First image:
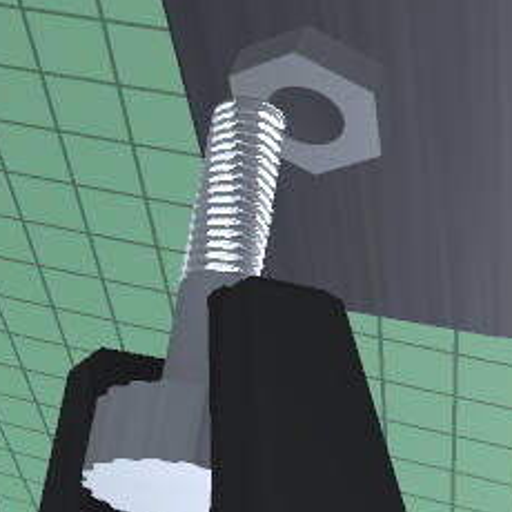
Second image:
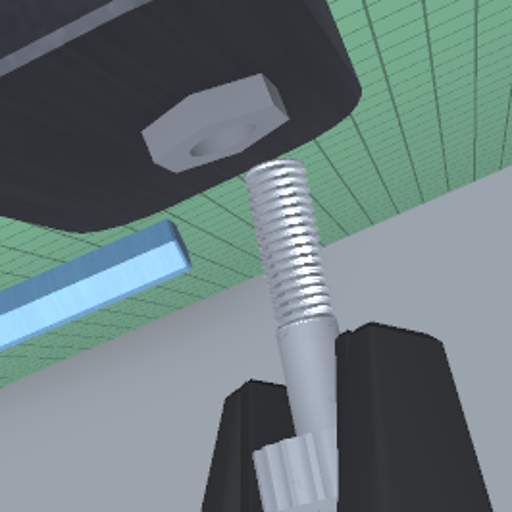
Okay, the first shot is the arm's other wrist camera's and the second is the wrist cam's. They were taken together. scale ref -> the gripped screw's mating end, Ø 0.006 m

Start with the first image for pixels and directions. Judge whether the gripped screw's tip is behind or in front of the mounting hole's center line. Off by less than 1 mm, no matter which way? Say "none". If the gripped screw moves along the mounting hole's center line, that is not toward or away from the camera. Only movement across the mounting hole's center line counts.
In front
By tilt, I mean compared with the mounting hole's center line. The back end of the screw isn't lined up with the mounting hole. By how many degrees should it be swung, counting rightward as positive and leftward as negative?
-12°
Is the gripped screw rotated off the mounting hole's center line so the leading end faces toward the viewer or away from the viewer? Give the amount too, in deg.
5 deg toward
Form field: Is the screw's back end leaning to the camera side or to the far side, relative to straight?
The back end leans 5° to the far side.
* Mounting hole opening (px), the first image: (305, 116)
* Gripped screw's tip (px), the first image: (249, 117)
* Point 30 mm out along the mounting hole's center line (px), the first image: (174, 420)
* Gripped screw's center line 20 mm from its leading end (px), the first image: (207, 346)
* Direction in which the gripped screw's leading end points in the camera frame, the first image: [0.19, -0.92, 0.35]
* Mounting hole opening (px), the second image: (222, 140)
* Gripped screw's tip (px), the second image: (273, 169)
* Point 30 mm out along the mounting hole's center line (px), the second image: (344, 443)
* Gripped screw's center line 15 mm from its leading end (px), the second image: (305, 323)
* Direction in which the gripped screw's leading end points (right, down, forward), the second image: [-0.19, -0.97, 0.13]
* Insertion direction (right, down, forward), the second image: [-0.37, -0.93, 0.01]
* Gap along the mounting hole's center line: 3.8 mm
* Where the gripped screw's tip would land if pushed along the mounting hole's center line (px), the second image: (259, 132)
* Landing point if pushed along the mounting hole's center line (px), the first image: (265, 82)
